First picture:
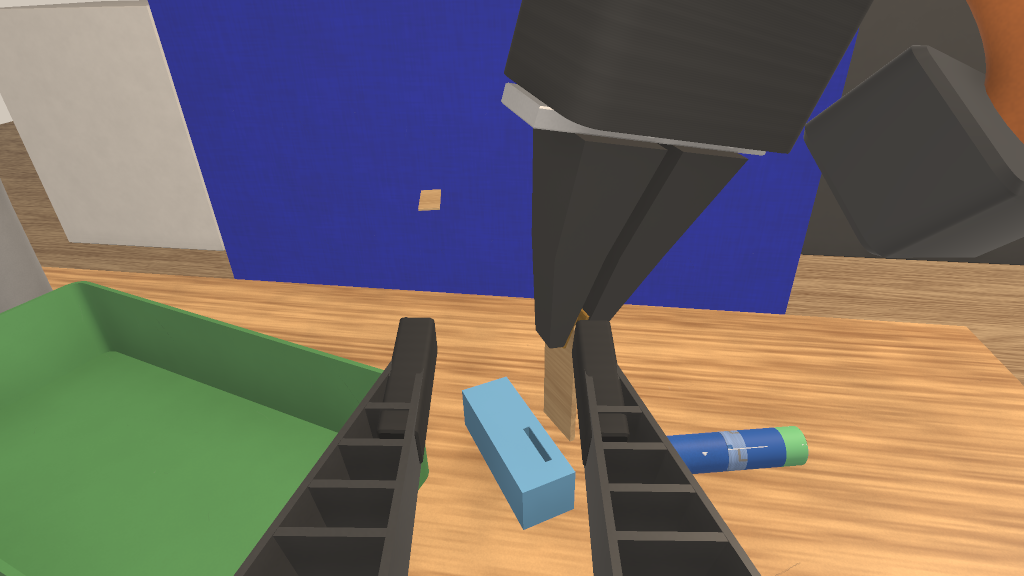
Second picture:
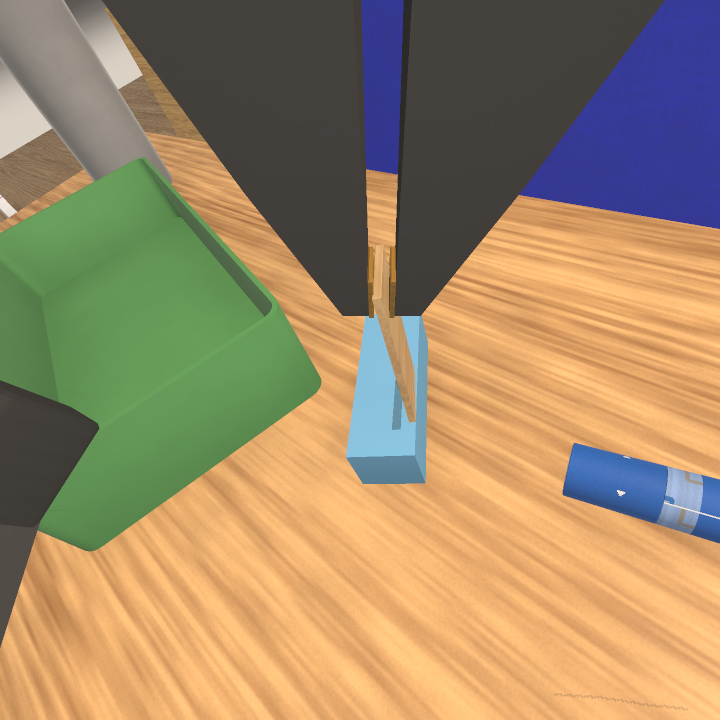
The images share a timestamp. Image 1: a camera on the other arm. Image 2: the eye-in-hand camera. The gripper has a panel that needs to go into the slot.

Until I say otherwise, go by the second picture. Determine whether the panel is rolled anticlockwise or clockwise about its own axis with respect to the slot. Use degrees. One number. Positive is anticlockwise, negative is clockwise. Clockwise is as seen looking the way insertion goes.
+3

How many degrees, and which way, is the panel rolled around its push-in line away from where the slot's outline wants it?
3° counterclockwise.
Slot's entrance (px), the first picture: (536, 443)

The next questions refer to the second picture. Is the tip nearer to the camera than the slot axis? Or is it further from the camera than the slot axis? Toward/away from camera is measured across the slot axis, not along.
Nearer

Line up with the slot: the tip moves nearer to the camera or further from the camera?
Further
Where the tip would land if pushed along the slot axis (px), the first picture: (558, 445)
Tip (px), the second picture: (412, 395)
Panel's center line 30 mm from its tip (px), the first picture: (560, 370)
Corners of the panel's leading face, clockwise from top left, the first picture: (543, 412), (548, 410), (574, 440), (570, 442)
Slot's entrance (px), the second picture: (397, 403)
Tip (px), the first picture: (558, 425)
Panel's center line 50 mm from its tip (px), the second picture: (382, 287)

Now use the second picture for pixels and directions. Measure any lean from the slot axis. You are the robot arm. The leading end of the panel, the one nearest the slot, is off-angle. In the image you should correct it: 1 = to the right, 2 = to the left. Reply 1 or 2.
1

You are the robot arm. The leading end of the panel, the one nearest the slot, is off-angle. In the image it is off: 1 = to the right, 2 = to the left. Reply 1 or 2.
2
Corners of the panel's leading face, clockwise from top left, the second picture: (408, 372), (414, 371), (416, 422), (409, 422)
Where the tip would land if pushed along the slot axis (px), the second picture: (418, 414)
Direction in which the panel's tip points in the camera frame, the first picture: [0.01, 0.88, 0.47]
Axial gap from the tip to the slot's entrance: 12 mm
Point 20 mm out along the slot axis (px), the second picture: (385, 371)

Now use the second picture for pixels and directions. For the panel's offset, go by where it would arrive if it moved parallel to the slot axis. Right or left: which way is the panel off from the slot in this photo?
It's off to the right.

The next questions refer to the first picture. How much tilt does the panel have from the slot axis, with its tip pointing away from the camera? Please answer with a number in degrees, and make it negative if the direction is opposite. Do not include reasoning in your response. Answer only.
-2

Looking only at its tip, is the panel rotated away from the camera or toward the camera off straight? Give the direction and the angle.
Toward the camera, 2°

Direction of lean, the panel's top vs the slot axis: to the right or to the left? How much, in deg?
Right, 1°
